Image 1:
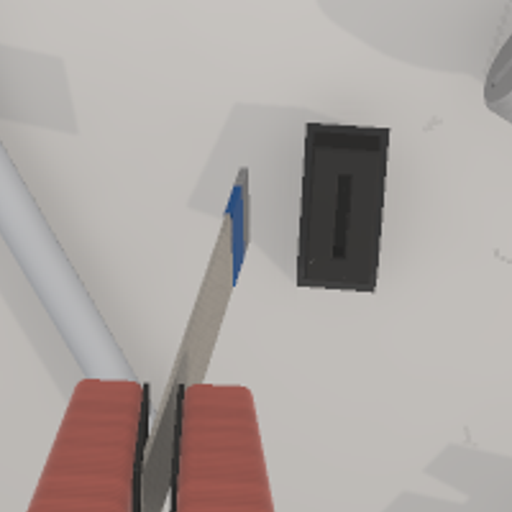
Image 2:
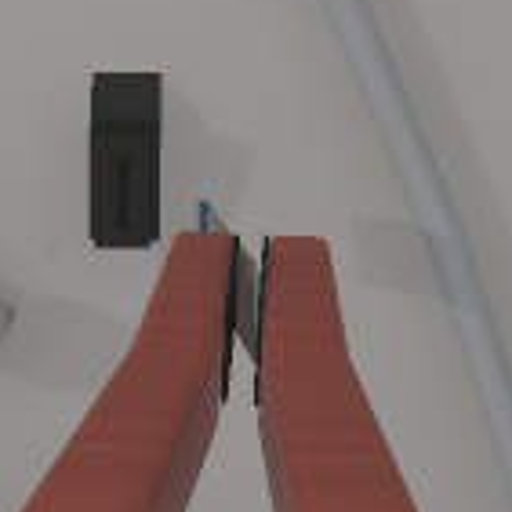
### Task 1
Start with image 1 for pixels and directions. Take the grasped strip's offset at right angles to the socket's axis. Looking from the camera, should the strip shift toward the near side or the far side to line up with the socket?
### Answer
Far side

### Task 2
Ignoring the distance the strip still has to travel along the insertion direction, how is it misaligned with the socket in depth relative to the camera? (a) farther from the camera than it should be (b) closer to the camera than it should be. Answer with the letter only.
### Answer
b

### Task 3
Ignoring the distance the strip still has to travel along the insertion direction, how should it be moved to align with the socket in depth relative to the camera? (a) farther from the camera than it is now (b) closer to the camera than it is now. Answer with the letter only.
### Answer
a

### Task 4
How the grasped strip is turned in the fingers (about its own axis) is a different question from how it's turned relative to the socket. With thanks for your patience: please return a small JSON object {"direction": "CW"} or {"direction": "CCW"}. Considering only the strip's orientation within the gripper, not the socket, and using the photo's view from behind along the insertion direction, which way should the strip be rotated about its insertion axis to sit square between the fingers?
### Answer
{"direction": "CW"}

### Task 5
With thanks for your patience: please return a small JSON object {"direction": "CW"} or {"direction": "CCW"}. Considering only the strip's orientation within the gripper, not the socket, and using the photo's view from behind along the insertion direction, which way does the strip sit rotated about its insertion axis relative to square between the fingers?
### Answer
{"direction": "CCW"}

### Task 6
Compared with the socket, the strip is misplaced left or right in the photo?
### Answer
Left

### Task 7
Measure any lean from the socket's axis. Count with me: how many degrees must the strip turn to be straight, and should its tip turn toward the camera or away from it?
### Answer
15.3 degrees, away from the camera.

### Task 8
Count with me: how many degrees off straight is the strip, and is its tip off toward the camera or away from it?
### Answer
15.3 degrees, toward the camera.

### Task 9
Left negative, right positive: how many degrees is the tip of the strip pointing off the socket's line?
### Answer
5.1°

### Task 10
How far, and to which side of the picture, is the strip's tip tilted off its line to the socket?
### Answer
5.1° to the right
